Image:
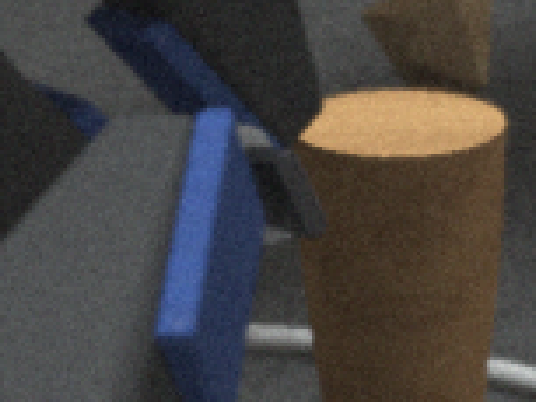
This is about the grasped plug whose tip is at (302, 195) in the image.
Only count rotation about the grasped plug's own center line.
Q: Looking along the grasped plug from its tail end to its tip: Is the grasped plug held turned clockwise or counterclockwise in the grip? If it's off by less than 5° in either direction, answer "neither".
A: Counterclockwise

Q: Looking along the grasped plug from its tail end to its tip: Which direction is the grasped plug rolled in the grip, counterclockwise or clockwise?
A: Counterclockwise

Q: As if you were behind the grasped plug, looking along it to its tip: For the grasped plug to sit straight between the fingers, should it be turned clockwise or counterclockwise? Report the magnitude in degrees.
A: Clockwise, 19°

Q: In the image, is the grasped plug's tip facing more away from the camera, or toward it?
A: Toward
